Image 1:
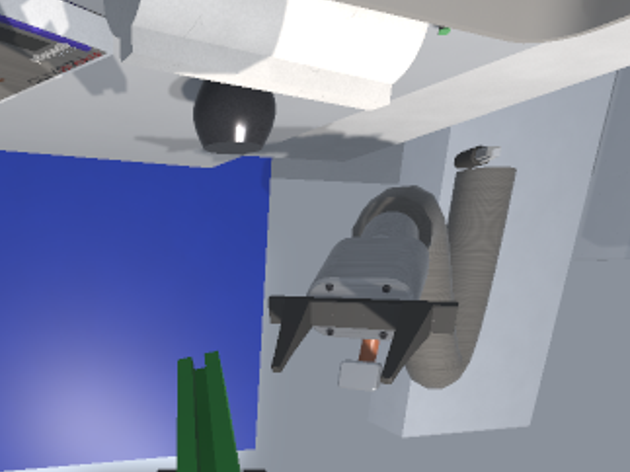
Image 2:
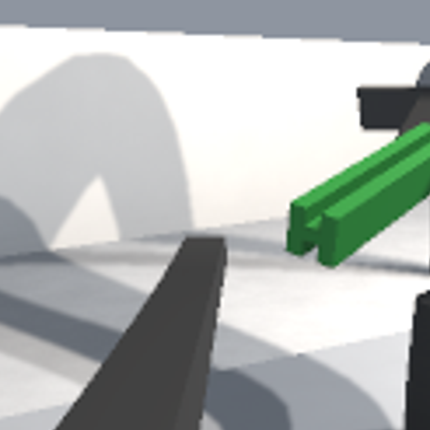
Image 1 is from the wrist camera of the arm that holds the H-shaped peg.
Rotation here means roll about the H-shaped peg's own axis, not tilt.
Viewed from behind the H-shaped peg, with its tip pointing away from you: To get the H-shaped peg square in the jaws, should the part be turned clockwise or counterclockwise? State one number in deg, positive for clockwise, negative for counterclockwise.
14
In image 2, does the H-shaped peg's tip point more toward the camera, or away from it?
Toward
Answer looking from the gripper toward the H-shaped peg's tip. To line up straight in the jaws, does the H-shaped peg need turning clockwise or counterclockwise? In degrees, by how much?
Clockwise, 14 deg
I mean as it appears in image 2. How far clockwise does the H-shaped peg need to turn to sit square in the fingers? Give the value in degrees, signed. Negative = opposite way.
-14
